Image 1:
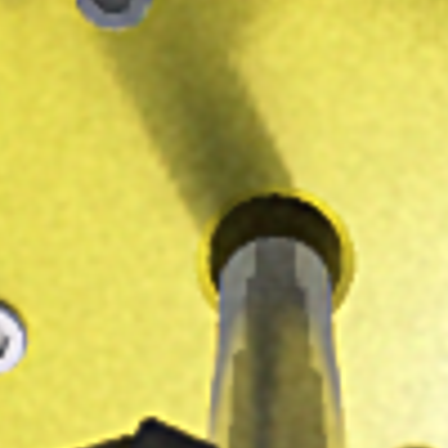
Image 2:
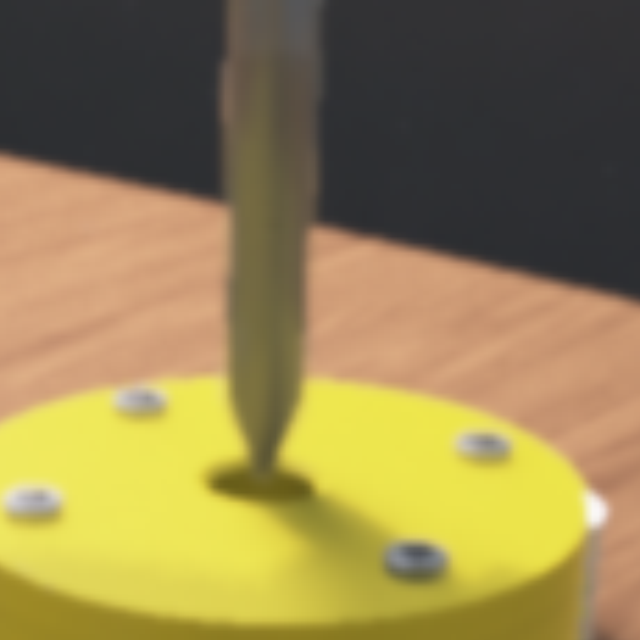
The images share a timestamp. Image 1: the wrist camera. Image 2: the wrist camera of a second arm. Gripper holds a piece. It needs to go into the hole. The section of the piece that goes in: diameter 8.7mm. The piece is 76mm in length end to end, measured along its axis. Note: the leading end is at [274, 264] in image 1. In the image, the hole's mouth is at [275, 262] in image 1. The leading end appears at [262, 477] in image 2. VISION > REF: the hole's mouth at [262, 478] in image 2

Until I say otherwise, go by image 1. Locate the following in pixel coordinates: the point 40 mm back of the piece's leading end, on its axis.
[276, 441]
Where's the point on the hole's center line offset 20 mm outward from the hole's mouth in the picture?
[276, 339]
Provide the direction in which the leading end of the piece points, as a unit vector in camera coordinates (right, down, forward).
[0.00, -0.19, 0.98]
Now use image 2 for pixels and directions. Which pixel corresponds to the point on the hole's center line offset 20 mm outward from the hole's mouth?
[267, 285]
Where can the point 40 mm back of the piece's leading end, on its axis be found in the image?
[272, 78]
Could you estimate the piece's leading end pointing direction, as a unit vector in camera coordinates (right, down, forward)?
[-0.01, 0.92, 0.39]
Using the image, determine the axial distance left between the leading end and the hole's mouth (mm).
0 mm
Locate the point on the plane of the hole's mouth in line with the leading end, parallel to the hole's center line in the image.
[262, 478]
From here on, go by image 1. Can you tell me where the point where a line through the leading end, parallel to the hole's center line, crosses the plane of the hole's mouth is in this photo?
[274, 263]
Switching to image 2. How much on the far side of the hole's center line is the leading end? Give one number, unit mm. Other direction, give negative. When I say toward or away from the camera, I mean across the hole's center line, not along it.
0
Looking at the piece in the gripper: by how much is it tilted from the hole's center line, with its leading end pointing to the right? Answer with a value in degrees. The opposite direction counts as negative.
0
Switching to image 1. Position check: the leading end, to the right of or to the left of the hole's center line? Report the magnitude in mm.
0 mm
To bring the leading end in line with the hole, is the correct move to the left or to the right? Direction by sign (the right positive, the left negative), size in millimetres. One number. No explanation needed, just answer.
0
